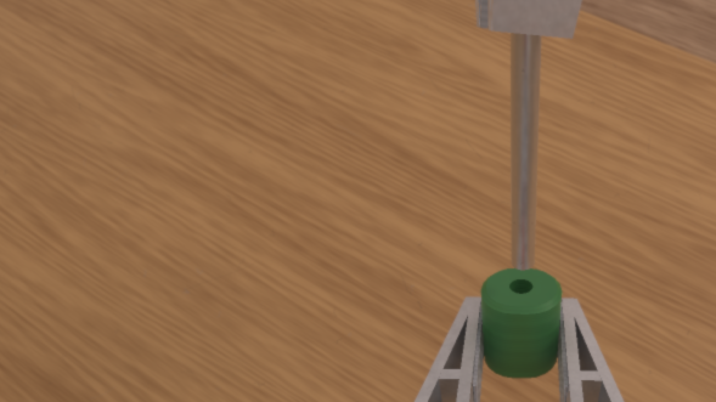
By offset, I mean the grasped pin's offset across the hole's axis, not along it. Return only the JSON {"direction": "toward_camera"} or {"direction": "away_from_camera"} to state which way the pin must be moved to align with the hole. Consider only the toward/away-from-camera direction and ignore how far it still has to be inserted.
{"direction": "away_from_camera"}
